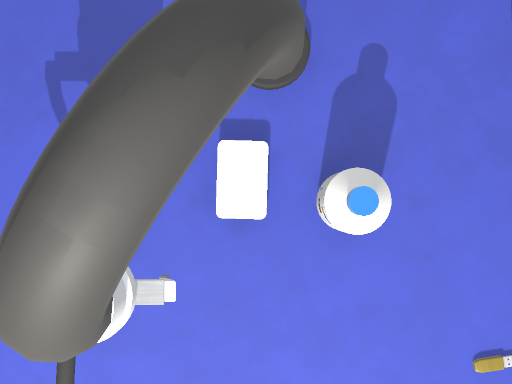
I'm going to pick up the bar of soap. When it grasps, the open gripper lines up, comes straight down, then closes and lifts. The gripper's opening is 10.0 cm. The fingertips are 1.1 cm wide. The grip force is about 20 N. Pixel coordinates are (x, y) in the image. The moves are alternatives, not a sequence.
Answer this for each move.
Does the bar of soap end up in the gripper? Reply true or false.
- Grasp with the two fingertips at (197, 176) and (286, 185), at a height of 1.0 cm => true
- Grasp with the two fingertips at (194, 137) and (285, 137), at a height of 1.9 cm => false
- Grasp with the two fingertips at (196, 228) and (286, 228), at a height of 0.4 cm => false
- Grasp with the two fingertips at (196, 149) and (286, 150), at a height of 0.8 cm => true
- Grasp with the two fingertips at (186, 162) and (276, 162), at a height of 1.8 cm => true
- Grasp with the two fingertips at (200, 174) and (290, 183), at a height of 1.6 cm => true
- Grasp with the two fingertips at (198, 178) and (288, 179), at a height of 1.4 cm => true
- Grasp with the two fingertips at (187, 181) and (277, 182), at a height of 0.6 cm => true
